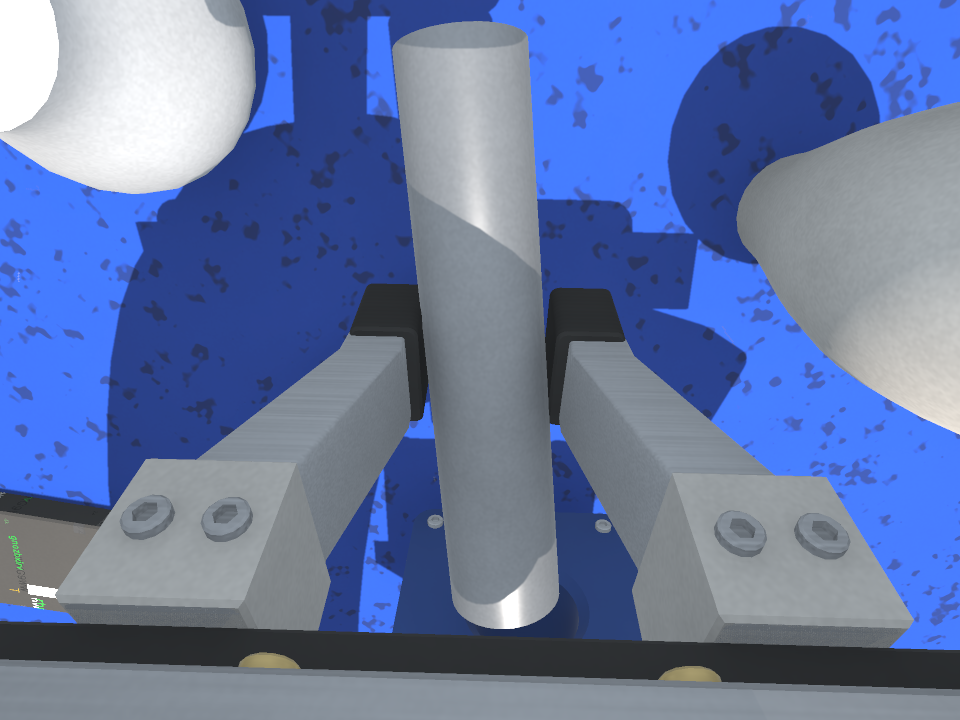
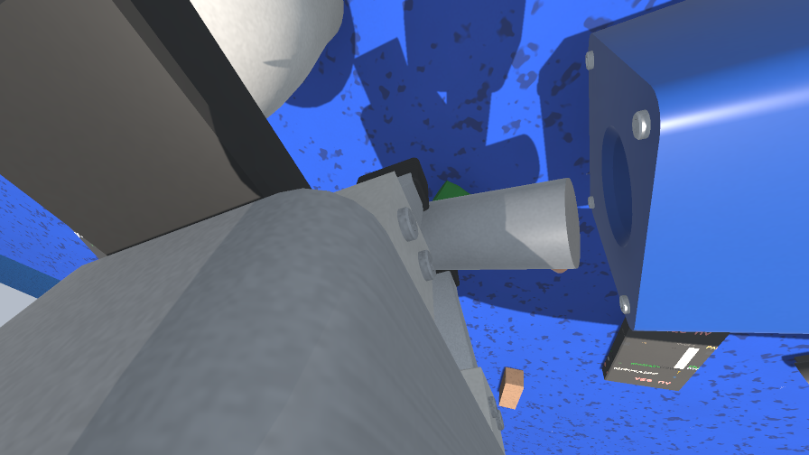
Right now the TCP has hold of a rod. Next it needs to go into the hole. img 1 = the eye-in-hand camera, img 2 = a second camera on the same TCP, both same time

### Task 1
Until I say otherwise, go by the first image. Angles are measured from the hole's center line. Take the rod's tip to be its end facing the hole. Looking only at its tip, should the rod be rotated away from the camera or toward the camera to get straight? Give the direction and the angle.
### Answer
Away from the camera, 9°
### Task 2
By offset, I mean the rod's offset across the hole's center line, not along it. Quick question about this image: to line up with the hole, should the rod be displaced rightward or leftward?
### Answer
It should be displaced rightward.
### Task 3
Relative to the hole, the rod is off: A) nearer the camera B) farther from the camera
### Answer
A
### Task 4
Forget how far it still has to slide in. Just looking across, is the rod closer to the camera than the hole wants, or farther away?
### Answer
closer
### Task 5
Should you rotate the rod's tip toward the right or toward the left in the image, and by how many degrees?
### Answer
Toward the left, 7°
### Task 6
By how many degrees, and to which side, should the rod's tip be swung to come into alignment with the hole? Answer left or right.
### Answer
7 degrees, left
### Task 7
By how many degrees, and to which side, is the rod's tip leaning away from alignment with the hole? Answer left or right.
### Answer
7 degrees, right
